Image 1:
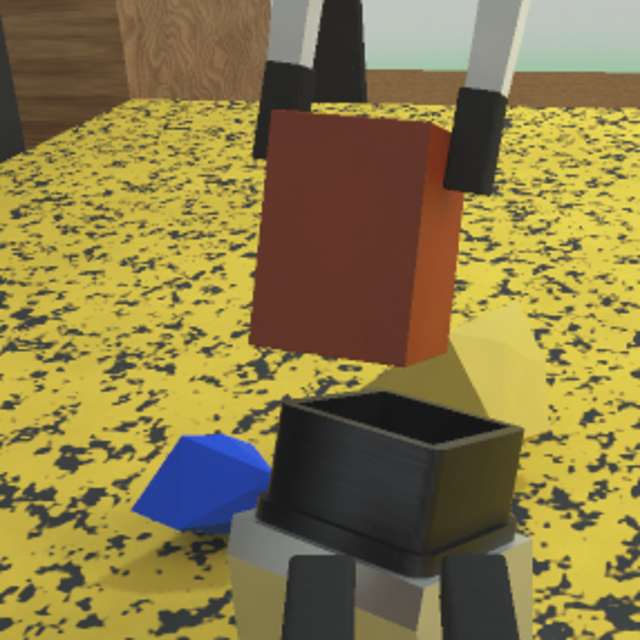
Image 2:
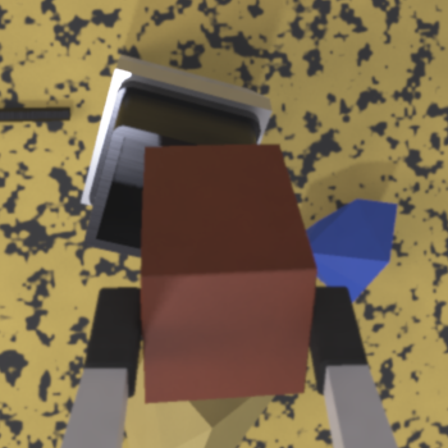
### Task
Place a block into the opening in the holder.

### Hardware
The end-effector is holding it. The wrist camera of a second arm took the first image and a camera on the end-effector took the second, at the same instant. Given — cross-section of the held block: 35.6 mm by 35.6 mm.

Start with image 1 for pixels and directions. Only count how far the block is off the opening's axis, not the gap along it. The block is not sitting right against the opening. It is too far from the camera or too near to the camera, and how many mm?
Too near to the camera, by 7.2 mm.
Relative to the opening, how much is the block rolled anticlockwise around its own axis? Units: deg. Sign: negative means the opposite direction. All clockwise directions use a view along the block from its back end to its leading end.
16
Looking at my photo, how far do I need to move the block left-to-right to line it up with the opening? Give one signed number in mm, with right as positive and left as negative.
+14.7 mm
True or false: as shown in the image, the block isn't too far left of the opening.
False
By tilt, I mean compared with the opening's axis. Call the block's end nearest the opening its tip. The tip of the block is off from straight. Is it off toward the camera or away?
toward
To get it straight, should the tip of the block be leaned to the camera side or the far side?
Lean it 2° to the far side.
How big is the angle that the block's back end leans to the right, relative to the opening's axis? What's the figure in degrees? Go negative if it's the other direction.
-3
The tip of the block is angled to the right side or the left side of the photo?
It is angled to the right side.
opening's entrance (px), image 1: (406, 415)
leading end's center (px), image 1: (352, 349)
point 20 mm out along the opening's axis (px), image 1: (420, 332)
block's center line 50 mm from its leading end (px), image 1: (375, 130)
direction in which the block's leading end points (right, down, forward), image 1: [-0.11, 0.99, 0.04]
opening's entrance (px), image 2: (170, 204)
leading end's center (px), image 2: (211, 200)
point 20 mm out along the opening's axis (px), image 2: (166, 245)
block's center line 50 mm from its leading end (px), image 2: (227, 336)
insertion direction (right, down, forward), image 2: [-0.05, -0.43, 0.90]
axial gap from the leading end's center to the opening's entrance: 0.0146 m
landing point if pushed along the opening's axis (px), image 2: (211, 172)
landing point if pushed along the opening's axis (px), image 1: (342, 412)
